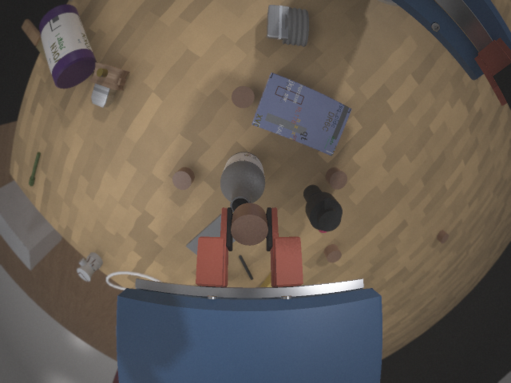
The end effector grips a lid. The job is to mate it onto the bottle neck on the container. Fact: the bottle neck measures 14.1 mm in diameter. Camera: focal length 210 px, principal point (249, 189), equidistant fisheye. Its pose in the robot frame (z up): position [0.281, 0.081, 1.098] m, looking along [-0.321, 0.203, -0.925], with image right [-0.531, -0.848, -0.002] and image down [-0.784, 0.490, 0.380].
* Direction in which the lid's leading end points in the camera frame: [-0.01, -0.38, 0.93]
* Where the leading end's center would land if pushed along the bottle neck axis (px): (249, 206)
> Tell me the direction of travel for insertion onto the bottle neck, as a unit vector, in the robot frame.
[0.00, 0.00, -1.00]
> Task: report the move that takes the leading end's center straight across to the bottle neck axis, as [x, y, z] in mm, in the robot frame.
[3.1, 4.9, 0.0]
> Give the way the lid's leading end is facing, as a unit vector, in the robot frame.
[0.00, 0.01, -1.00]
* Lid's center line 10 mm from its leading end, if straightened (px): (249, 226)
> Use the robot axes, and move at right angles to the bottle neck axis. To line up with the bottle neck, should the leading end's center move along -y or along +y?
+y
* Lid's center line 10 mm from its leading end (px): (249, 226)
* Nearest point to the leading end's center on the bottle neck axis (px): (239, 217)
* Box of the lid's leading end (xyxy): [232, 202, 266, 231]
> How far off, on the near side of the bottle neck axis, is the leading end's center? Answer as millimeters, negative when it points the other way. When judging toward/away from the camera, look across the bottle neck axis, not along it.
0
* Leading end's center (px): (249, 217)
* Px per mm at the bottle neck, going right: 1.5
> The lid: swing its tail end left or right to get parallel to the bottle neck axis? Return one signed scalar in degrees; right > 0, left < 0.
0
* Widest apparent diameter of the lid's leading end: 34 px
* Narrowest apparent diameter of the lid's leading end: 29 px
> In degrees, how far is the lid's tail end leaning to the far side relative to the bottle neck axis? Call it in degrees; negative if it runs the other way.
0
